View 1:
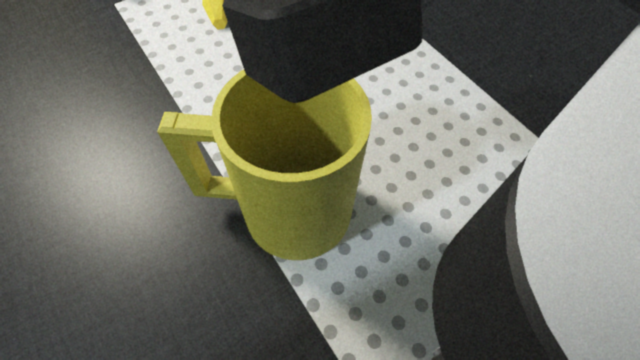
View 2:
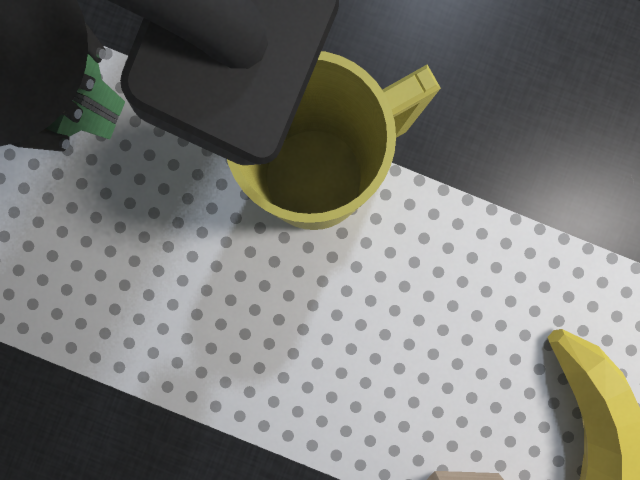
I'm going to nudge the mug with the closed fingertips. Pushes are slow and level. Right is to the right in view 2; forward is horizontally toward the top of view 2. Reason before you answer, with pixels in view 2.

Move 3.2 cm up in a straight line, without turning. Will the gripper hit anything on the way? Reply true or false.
Path of the gripper's tip: [105, 115] to [64, 91]
Height above the table: 4.1 cm to 7.3 cm
Nothing is in the way.
Answer: false
